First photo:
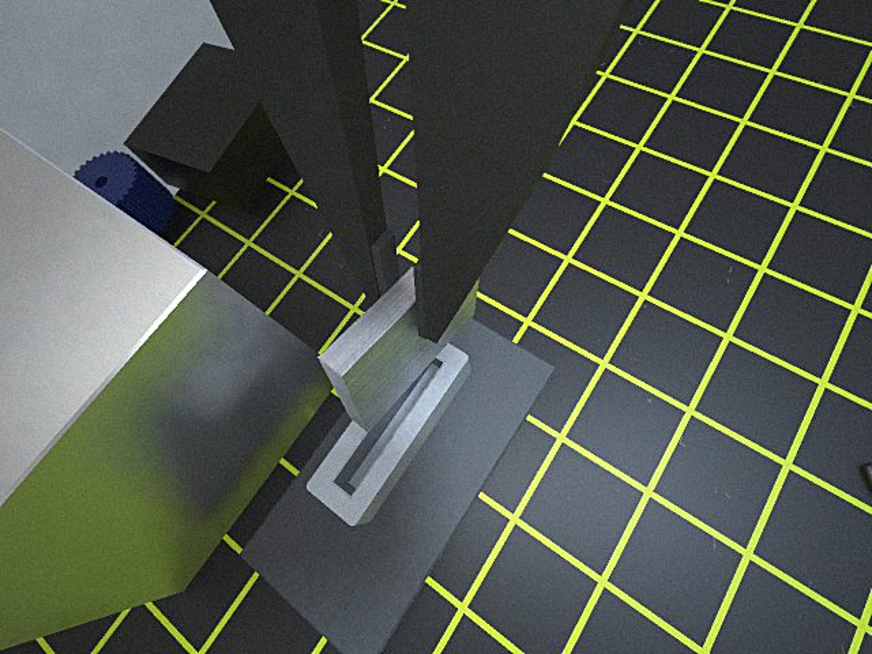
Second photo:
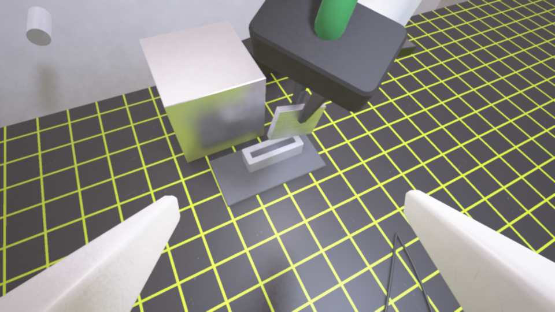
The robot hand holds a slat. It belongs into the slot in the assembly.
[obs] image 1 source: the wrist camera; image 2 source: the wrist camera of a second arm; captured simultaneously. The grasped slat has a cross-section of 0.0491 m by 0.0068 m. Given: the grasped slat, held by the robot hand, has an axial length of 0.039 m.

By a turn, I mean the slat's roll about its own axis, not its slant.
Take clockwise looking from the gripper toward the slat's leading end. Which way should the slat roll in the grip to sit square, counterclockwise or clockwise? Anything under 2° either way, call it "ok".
Counterclockwise
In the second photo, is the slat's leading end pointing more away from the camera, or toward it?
Away
